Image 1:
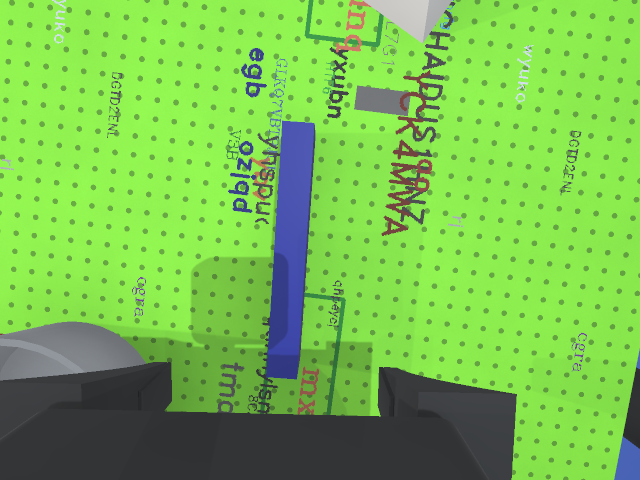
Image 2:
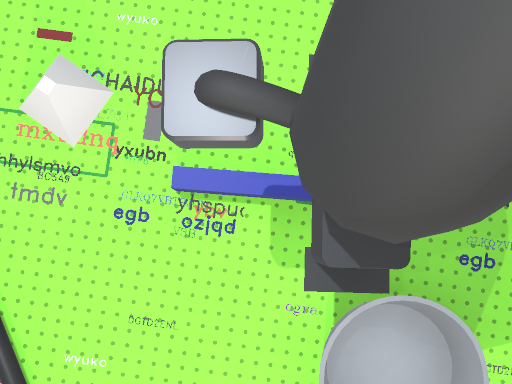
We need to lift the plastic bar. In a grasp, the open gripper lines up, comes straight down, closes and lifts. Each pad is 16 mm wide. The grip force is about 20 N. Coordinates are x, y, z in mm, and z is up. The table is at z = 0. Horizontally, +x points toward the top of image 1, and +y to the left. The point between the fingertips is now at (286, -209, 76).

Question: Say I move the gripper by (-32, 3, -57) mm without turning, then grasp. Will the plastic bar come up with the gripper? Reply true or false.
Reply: false
